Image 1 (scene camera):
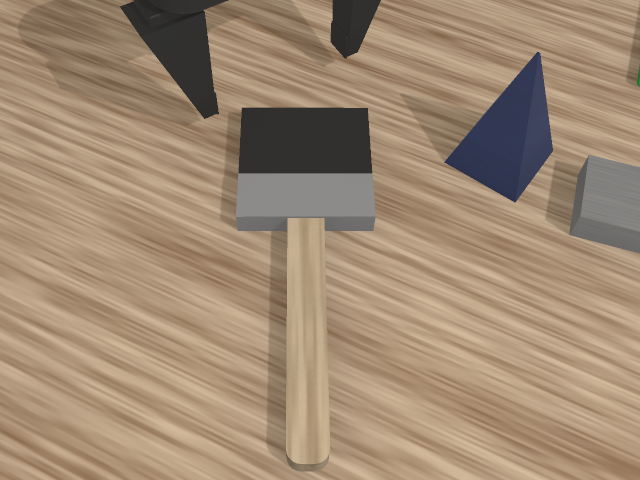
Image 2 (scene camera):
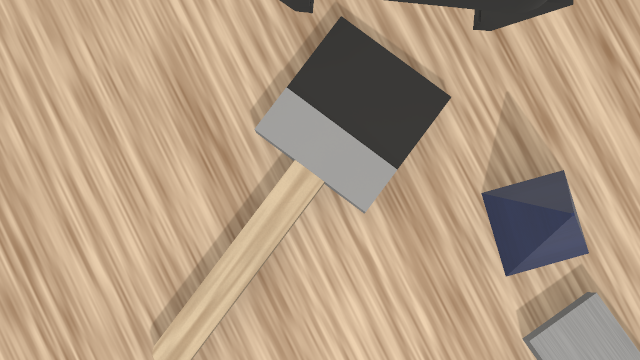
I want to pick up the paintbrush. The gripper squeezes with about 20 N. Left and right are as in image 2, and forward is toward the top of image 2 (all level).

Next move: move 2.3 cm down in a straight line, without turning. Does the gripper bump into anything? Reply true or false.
true
